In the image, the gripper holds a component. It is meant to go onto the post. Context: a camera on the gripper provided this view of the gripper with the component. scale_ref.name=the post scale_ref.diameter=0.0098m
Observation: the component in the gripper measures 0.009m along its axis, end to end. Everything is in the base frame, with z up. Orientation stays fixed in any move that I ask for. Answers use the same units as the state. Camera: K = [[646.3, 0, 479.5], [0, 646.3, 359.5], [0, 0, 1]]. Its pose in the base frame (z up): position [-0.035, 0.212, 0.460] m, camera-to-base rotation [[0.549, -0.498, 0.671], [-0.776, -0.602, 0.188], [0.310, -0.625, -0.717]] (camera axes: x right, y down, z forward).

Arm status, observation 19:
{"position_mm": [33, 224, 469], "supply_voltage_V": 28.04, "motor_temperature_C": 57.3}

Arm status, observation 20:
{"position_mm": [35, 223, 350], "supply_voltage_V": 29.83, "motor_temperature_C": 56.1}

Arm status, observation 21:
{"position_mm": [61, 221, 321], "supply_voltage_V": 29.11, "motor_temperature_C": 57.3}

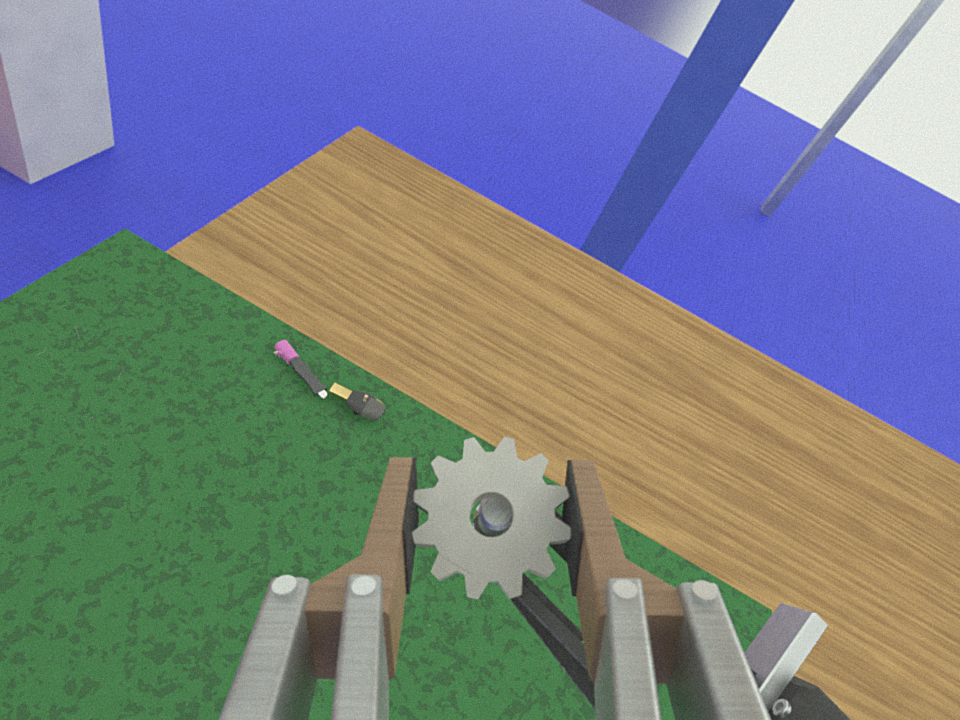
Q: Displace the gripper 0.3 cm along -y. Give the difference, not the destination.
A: [0, -3, 0]

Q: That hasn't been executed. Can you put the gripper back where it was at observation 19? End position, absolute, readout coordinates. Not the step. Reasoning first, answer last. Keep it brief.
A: Now at [61, 221, 321]
Move by [-28, 3, 148]
x: 61 - 28 = 33
y: 221 + 3 = 224
z: 321 + 148 = 469
Answer: [33, 224, 469]

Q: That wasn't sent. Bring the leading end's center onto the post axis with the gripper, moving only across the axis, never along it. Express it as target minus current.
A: [3, 0, 1]
